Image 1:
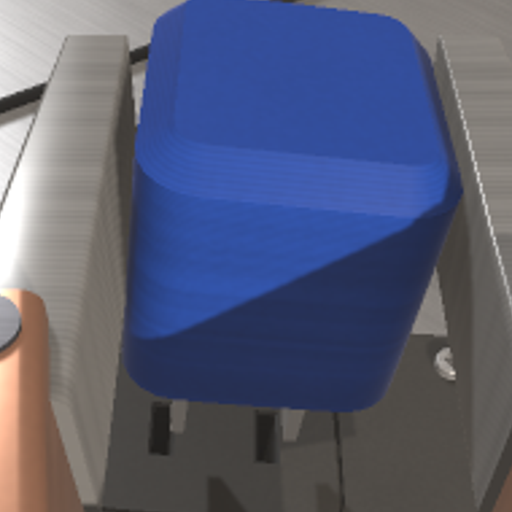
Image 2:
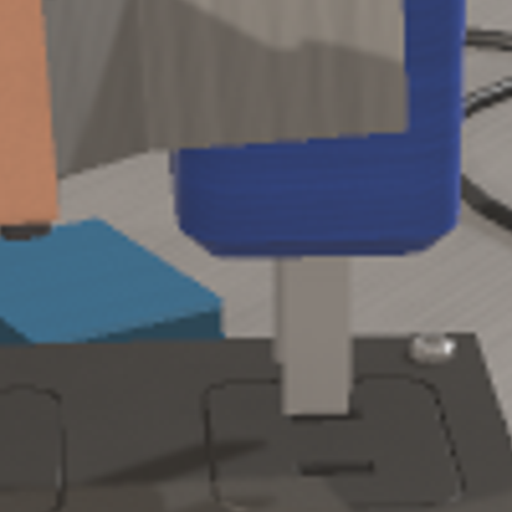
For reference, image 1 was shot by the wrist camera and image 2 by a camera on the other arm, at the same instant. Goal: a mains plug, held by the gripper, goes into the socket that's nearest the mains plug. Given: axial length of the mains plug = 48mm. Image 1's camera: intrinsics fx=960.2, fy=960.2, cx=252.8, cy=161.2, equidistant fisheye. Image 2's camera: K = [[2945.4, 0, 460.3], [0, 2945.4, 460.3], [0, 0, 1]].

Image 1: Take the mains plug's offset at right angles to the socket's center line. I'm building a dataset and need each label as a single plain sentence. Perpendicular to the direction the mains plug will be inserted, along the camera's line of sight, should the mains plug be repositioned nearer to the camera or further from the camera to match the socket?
It should be repositioned further from the camera.
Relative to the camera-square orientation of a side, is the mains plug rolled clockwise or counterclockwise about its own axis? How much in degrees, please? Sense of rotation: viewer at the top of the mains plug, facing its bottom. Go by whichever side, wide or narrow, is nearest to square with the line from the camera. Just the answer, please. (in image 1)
counterclockwise, 9°
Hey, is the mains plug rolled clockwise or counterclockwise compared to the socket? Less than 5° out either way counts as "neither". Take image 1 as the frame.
neither
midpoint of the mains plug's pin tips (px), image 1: (233, 415)
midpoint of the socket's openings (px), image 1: (214, 433)
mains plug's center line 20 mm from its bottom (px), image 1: (257, 300)
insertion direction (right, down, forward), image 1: [-0.13, 0.76, 0.63]
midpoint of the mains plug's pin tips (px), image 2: (310, 386)
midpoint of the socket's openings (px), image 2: (329, 440)
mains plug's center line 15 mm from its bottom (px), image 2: (311, 246)
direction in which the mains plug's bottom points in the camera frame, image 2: [-0.03, 0.90, 0.43]
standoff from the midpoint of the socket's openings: 6.8 mm
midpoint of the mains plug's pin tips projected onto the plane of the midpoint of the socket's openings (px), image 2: (310, 447)
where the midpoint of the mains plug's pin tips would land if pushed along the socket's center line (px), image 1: (226, 447)
